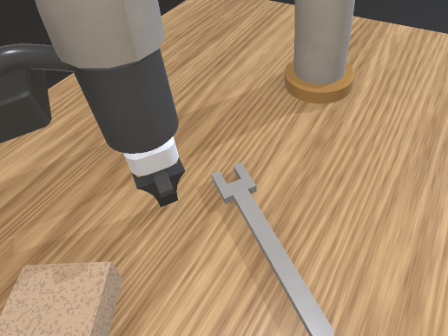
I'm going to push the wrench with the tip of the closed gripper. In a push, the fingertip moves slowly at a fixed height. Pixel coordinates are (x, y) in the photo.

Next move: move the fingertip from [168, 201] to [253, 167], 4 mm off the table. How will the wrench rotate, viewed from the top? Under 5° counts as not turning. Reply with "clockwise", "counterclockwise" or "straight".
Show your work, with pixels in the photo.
In the photo, it goes mostly right.
The center of mass is at [263, 233].
The push's line passes above the center of mass.
Pushing right, above the center of mass, turns it clockwise.
Answer: clockwise
